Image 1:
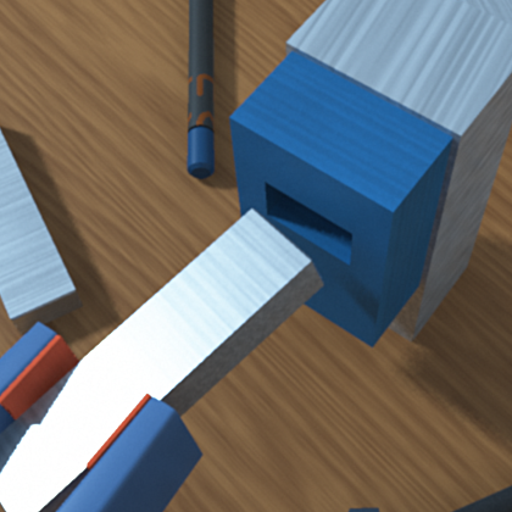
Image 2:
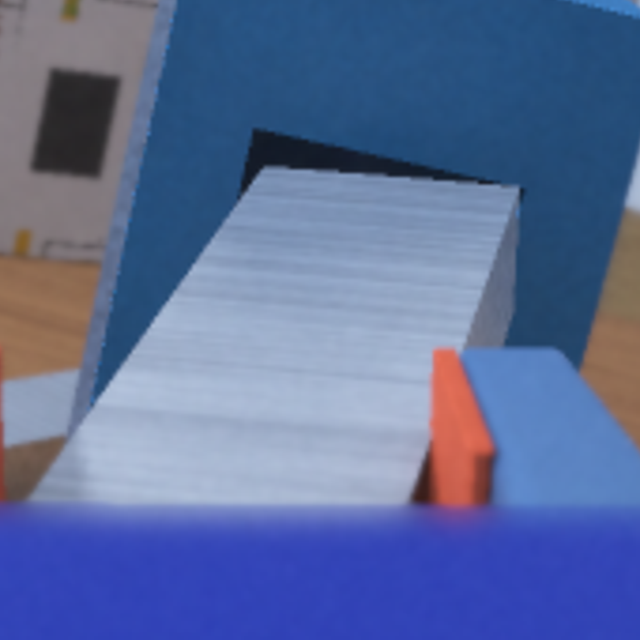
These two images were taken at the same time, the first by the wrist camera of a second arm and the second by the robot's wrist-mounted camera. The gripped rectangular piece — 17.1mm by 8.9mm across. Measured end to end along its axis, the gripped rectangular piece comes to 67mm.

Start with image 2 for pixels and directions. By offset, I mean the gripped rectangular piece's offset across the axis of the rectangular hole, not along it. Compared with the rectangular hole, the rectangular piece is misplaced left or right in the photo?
Right
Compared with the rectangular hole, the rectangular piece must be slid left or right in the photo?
Left
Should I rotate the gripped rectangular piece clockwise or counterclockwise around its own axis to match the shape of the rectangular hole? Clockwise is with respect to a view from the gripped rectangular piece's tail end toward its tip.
clockwise
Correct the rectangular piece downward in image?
Yes
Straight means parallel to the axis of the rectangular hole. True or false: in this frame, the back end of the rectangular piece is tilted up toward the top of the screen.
False
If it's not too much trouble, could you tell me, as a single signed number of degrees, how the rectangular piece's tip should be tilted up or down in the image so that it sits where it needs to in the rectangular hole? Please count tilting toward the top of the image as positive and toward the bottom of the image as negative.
-8°
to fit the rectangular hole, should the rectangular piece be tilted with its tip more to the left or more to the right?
left
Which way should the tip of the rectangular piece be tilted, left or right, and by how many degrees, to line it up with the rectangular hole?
Left, 14 degrees
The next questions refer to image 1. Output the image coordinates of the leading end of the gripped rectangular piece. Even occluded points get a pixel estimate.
(289, 245)
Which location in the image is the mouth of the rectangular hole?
(307, 224)
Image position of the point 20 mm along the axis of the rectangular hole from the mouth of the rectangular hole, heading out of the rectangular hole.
(242, 301)
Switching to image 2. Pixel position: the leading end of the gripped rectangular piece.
(390, 237)
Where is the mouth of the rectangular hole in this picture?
(371, 235)
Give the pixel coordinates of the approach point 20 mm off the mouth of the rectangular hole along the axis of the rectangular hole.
(395, 308)
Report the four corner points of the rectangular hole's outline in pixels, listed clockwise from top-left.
(253, 127), (525, 189), (486, 340), (218, 282)
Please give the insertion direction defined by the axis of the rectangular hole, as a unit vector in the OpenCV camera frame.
[-0.02, -0.32, 0.95]
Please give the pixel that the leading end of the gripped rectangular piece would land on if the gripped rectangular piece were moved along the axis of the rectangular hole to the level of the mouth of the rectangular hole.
(382, 216)
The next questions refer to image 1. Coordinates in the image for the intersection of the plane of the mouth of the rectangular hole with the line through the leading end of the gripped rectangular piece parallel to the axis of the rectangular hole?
(309, 220)
